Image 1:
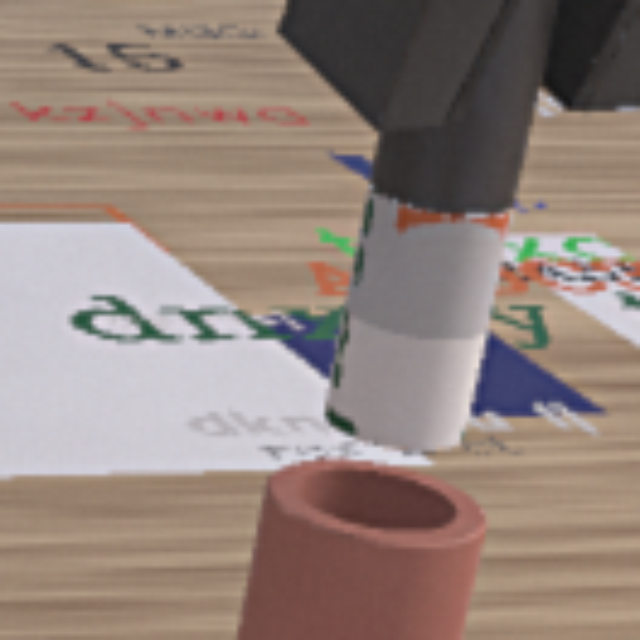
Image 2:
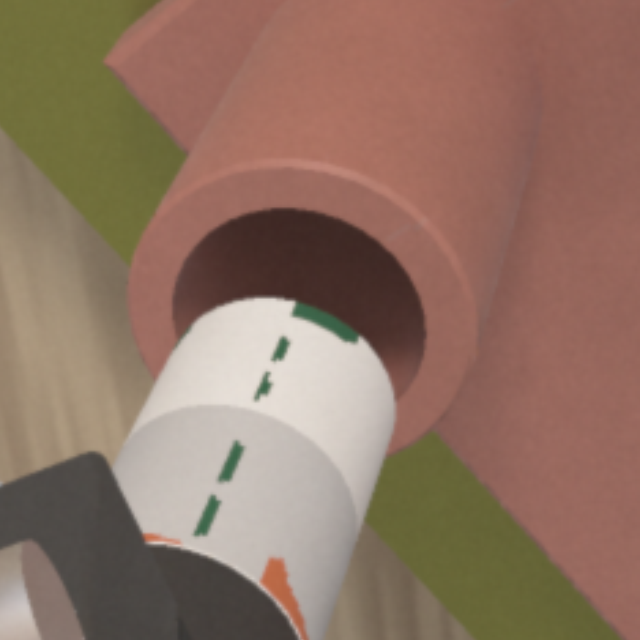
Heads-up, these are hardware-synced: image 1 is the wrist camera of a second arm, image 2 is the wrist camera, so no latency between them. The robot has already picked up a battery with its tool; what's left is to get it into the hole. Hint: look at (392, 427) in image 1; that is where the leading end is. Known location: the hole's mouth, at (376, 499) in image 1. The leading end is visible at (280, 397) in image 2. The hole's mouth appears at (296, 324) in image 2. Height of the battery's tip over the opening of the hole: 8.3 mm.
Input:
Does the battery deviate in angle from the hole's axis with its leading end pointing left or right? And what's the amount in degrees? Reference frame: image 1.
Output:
0°
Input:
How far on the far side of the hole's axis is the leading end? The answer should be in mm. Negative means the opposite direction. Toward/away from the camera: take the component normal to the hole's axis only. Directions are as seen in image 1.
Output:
-1
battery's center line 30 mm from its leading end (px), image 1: (451, 143)
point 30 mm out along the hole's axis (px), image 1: (433, 222)
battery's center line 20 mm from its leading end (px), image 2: (195, 596)
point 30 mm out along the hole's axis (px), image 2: (173, 610)
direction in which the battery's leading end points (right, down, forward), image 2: [0.30, -0.57, 0.76]
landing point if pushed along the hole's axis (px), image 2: (308, 328)
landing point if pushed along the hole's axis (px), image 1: (377, 502)
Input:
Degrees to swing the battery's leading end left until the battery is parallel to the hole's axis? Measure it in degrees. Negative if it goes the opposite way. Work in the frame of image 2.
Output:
0
